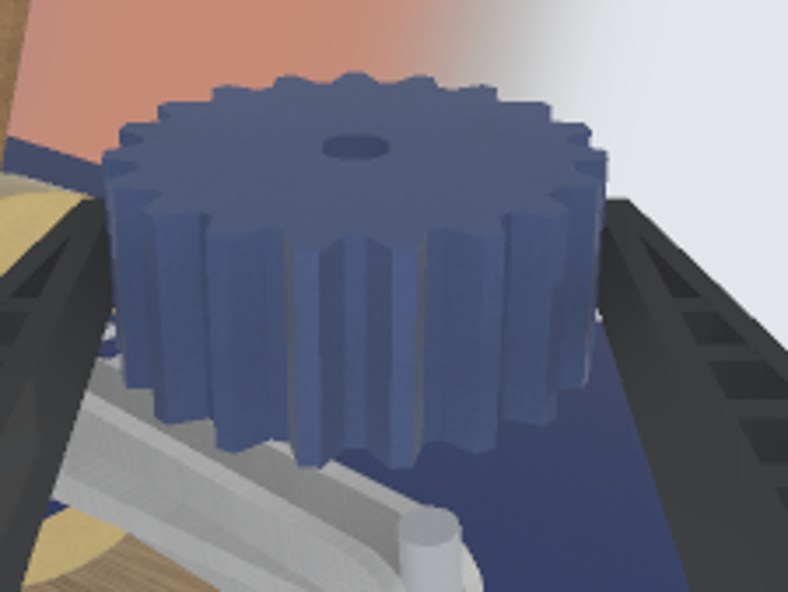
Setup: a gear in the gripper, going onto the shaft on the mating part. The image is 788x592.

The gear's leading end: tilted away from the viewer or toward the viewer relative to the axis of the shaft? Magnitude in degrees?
1° toward
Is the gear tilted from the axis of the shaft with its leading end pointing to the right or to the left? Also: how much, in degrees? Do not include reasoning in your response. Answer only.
5° left
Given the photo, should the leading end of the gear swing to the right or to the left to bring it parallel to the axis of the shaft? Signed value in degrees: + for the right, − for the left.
5
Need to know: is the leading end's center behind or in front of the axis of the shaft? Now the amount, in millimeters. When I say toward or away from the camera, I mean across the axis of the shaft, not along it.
1.9 mm behind
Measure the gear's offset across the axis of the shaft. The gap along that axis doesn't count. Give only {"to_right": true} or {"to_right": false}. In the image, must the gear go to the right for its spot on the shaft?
{"to_right": true}
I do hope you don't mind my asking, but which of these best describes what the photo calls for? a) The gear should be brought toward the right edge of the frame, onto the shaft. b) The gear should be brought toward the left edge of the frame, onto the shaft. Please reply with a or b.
a
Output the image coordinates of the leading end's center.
(355, 335)
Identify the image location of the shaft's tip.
(428, 526)
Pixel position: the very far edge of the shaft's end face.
(426, 507)
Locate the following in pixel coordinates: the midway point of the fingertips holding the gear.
(355, 239)
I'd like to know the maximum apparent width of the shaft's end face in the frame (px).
62
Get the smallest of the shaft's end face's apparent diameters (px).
39
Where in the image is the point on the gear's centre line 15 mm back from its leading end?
(355, 214)
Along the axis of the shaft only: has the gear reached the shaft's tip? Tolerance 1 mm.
no
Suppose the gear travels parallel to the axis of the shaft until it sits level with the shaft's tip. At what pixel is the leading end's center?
(372, 520)
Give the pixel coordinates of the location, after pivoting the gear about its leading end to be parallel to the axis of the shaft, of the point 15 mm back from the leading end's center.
(343, 216)
